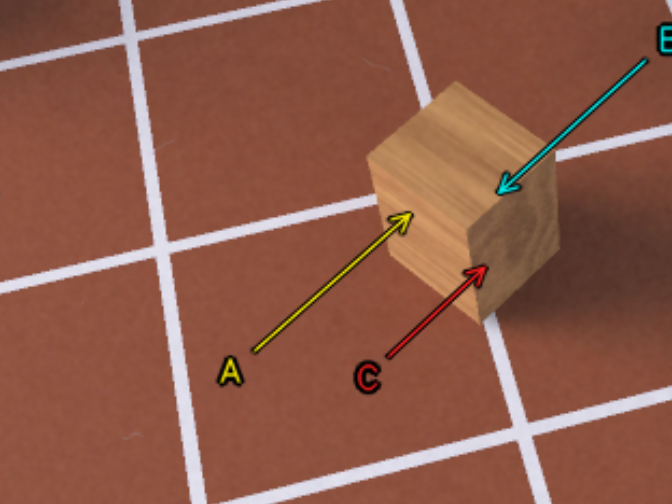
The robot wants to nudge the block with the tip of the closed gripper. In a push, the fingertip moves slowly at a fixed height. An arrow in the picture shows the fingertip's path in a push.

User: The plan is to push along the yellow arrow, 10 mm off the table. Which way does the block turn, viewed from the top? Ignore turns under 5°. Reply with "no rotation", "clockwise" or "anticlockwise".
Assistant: clockwise
